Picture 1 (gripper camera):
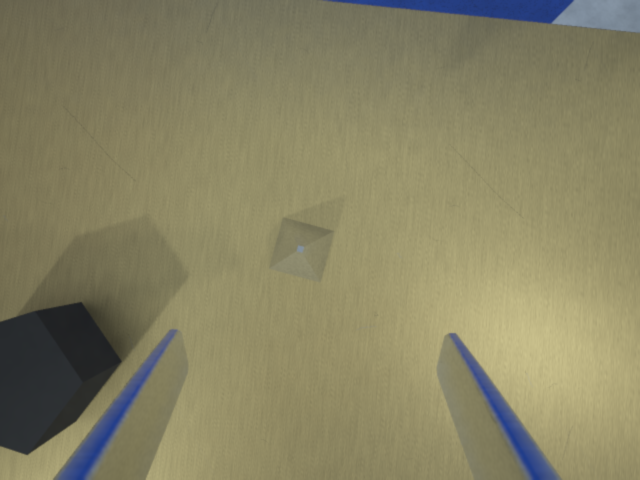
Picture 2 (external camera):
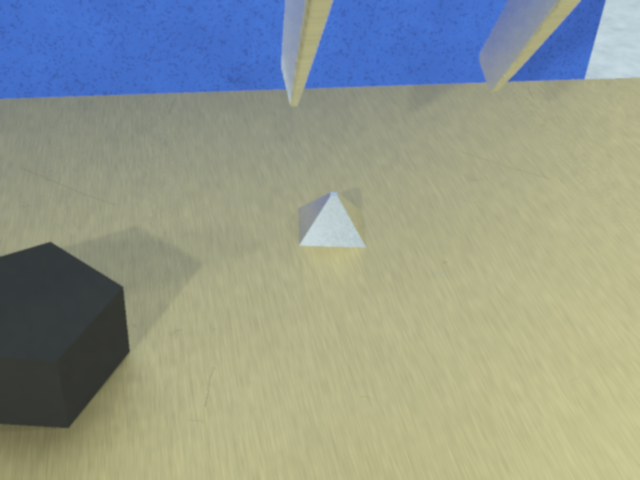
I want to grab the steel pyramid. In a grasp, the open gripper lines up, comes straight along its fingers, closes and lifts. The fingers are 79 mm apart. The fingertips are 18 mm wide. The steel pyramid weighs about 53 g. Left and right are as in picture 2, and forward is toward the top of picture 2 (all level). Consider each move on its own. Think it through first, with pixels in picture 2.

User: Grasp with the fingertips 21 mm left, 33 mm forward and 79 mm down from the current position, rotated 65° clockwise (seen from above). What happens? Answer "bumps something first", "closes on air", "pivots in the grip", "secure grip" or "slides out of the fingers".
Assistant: Open fingertips: (272, 167) and (381, 242)
Their height above the table: 11 mm
Way in: clear.
The fingers overlap it by 7 mm from their tips.
They meet a corner or a slope.
That's too steep for friction to hold.
Answer: slides out of the fingers

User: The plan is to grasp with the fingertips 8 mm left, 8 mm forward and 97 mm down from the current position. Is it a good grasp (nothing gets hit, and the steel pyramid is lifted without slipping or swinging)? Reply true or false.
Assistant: Open fingertips: (265, 276) and (427, 255)
Their height above the table: -6 mm
Way in: a finger hits the table at (440, 259).
Answer: false

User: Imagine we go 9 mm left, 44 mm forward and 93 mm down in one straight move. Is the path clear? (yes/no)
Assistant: Path of the gripper's tip: (391, 80) to (346, 215)
Height above the table: 91 mm to -3 mm
After 98 mm, a finger hits the table at (428, 212).
Answer: no
